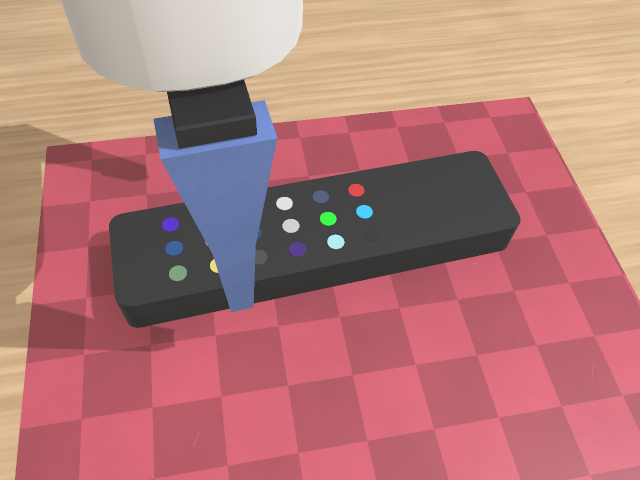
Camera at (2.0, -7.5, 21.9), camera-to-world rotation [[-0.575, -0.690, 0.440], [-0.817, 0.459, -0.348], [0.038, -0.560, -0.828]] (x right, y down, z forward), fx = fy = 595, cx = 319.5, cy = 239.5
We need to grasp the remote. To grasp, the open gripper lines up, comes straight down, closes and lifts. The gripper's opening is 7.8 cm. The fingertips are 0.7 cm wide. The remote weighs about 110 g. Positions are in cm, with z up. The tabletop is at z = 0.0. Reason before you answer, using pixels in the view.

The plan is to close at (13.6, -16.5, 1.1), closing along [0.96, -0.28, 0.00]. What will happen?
Open fingertips: (290, 163) and (350, 306)
Their height above the table: 1.1 cm
Way in: clear.
The fingers overlap it by 0.7 cm from their tips.
Width at the pads: 4.4 cm
Once gripped, the pads press on it about 5° from head-on.
Weight: about 110 g
Center of mass: (318, 232), 0.1 cm horizontally from the middle of where it's gripped
The pads can hold that.
Answer: It's held firmly, and lifts cleanly.
